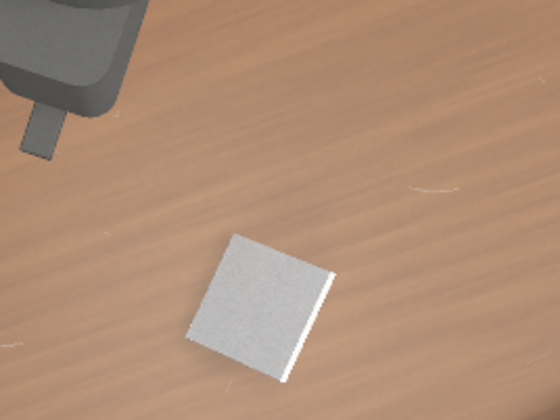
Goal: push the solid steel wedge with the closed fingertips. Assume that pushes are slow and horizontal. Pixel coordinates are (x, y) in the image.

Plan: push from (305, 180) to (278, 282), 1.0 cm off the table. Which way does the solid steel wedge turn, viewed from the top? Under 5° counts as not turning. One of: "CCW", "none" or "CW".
none
